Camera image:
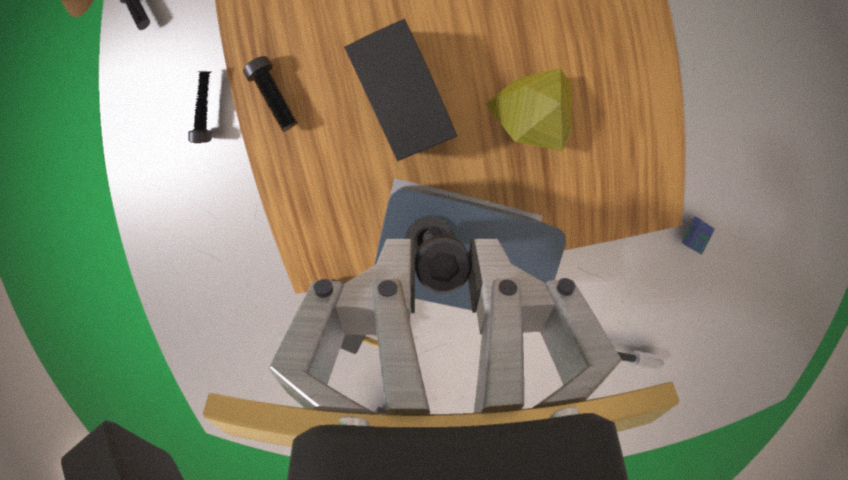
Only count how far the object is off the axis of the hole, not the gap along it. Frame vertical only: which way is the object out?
Toward the top
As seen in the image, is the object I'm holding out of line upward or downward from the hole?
upward
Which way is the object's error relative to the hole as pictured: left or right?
Right
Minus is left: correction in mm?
-1.9 mm
